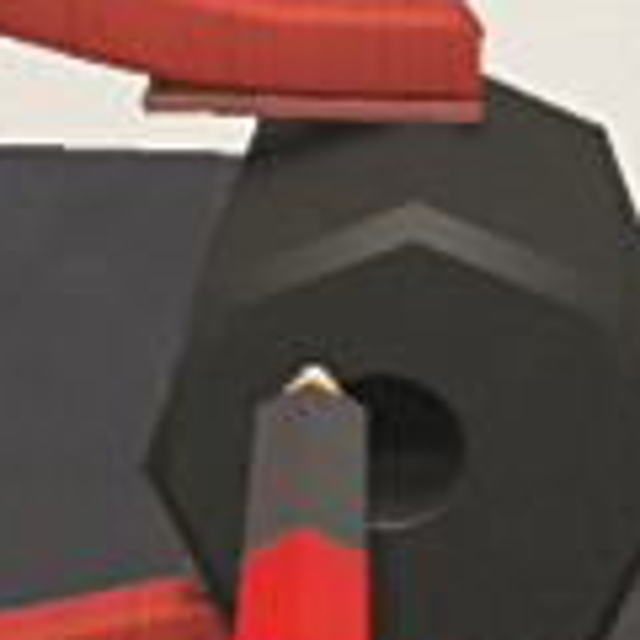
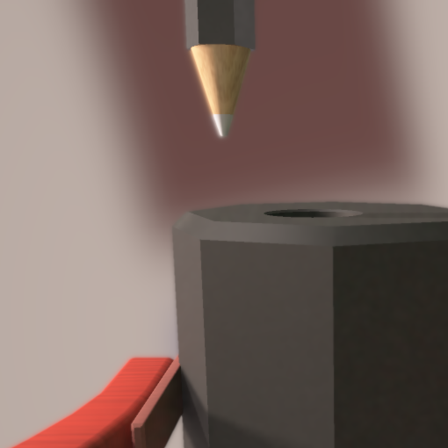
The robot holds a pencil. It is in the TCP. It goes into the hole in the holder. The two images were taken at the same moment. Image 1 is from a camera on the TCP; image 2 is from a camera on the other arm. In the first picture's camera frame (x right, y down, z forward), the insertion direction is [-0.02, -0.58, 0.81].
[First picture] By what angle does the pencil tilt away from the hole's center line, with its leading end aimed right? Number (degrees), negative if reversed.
-3
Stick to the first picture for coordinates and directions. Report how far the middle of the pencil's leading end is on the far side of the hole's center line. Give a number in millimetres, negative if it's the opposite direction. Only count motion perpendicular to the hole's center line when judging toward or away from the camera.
-11.4
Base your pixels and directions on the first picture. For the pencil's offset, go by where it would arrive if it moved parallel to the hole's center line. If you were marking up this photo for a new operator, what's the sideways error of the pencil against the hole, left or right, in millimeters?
Left, 6.6 mm
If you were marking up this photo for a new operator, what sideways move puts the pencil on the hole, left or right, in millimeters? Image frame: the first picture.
Right, 6.6 mm
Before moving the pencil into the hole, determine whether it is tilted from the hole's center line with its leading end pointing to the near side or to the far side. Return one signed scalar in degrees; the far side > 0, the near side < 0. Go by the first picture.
+1
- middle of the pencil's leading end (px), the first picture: (315, 373)
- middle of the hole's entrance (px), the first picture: (383, 452)
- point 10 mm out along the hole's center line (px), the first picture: (378, 505)
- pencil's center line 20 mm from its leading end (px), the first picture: (310, 485)
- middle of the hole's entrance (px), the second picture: (313, 213)
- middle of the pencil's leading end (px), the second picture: (224, 136)
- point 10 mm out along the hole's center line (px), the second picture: (312, 144)
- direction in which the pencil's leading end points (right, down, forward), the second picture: [0.00, 0.99, 0.16]
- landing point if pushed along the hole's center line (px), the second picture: (226, 215)
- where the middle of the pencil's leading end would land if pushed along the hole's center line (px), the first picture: (324, 319)
